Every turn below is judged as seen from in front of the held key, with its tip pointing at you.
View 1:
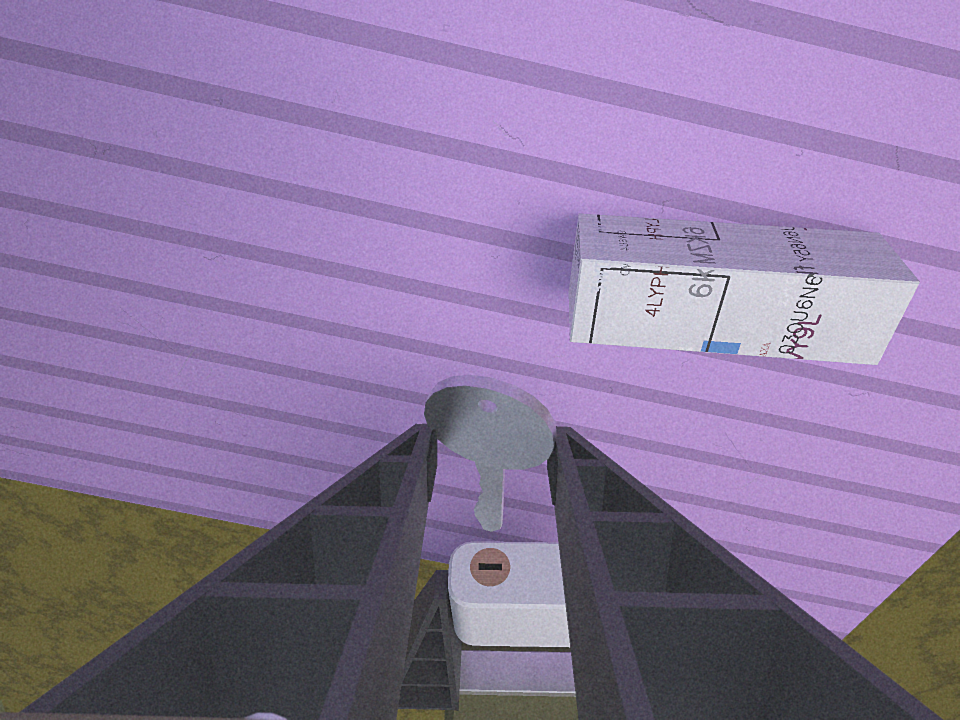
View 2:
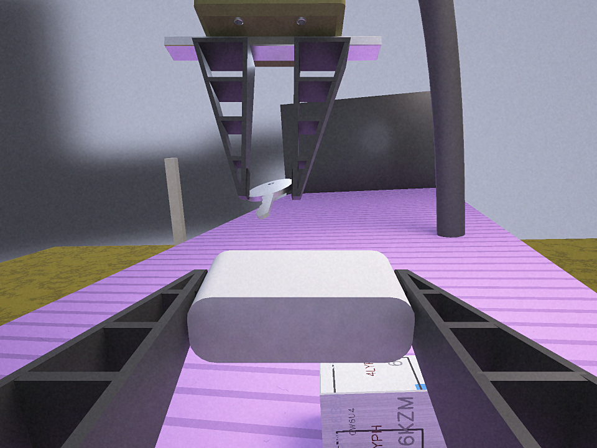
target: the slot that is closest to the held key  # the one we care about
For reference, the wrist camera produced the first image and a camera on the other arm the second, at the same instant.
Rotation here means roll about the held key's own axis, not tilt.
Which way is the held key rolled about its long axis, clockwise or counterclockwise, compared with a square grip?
counterclockwise

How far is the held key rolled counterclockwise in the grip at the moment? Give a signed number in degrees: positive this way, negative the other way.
15
